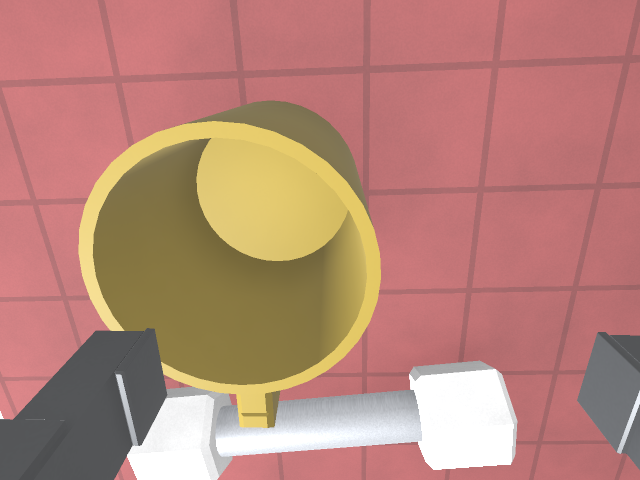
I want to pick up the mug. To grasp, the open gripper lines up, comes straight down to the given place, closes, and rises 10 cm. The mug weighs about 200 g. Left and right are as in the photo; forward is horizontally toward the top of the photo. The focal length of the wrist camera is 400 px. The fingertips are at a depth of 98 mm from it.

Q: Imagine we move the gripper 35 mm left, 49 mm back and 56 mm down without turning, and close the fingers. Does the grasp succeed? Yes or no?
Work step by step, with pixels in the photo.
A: Open fingertips: [148, 367] and [391, 370]
Their height above the table: 41 mm
Way in: clear.
The fingers overlap it by 34 mm from their tips.
Width at the pads: 11 mm
Once gripped, the pads press on it head-on.
Weight: about 200 g
Center of mass: [262, 230], 56 mm horizontally from the middle of where it's gripped
The pads can hold that.
Answer: Yes

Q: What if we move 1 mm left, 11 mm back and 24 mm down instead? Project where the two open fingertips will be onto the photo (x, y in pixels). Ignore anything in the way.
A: [194, 339] and [529, 342]

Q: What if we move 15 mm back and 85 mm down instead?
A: [239, 267] and [466, 268]
